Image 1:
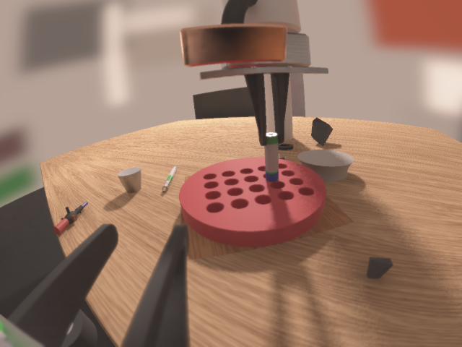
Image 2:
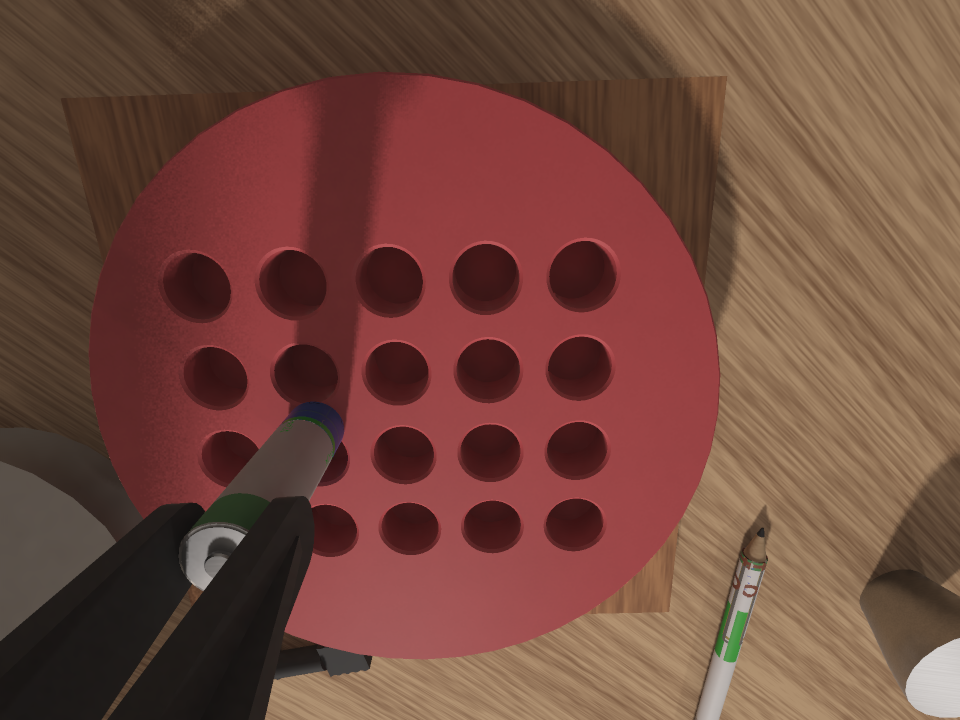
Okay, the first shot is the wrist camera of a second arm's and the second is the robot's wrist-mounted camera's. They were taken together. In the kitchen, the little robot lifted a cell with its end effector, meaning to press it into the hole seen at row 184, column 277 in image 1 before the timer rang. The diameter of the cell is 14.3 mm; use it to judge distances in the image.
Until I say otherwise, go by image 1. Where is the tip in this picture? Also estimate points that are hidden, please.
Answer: (272, 179)
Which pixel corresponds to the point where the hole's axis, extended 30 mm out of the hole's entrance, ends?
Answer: (277, 157)
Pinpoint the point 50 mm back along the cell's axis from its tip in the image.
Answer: (270, 134)
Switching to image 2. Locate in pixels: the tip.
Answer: (316, 427)
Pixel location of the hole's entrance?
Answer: (305, 375)
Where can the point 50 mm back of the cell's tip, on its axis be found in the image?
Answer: (223, 562)
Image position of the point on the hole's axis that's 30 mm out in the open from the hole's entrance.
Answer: (251, 430)
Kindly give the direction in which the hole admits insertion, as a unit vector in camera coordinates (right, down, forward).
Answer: [0.00, -0.31, 0.95]
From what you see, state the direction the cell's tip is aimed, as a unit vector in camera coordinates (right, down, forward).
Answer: [-0.02, -0.30, 0.96]
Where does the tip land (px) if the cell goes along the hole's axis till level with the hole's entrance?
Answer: (316, 426)
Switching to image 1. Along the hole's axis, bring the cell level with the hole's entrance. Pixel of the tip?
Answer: (272, 179)
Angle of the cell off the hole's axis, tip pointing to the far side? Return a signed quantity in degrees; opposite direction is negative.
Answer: 1.2
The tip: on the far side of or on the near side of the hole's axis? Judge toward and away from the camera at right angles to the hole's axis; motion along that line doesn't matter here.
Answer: far side
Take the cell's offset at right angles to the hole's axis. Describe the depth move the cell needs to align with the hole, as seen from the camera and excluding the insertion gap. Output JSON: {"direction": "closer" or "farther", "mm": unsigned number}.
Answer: {"direction": "closer", "mm": 12.4}
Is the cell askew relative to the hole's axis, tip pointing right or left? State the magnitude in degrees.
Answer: right, 1.0 degrees
